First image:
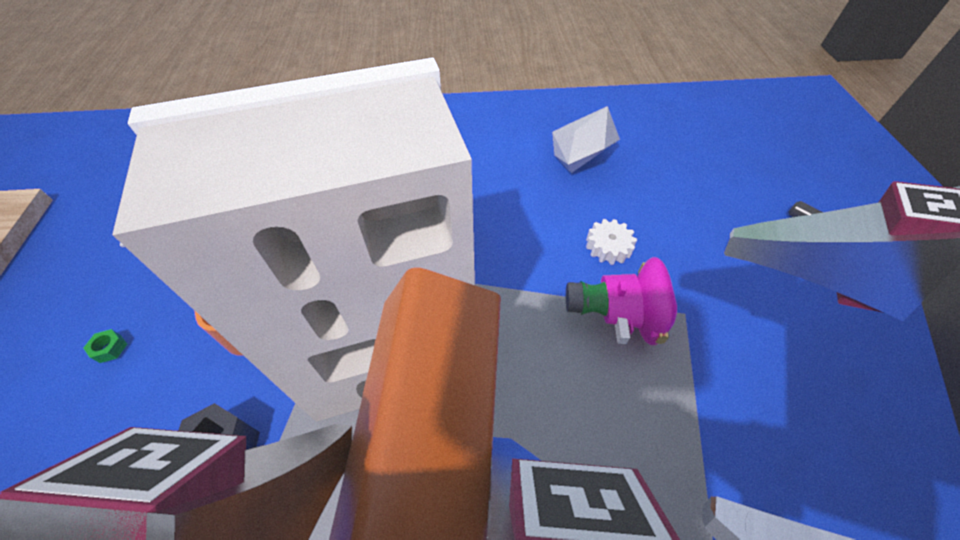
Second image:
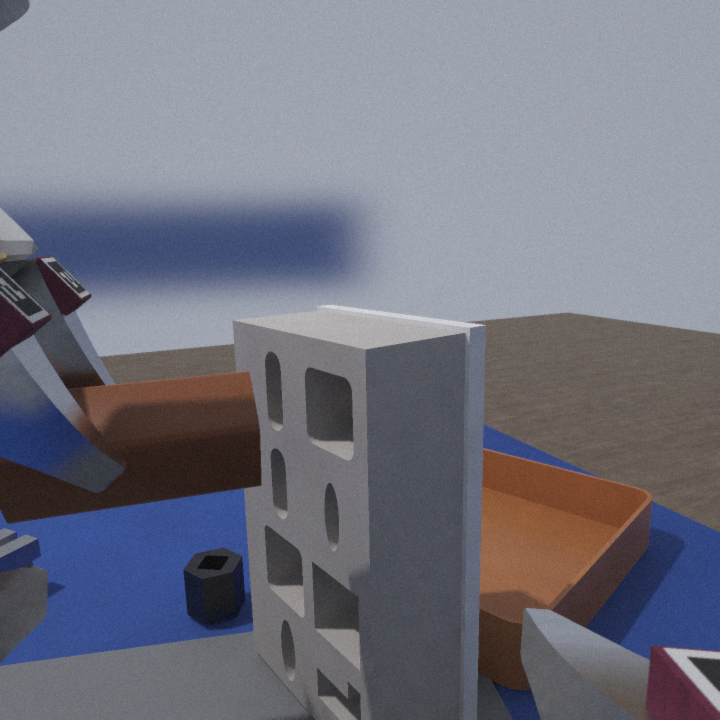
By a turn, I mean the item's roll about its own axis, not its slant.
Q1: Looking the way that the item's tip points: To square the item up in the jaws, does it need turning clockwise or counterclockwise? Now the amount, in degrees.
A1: Counterclockwise, 27 degrees

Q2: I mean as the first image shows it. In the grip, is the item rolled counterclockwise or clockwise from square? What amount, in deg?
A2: Clockwise, 27 degrees

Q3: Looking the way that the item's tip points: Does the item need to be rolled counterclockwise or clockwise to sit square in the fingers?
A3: Counterclockwise
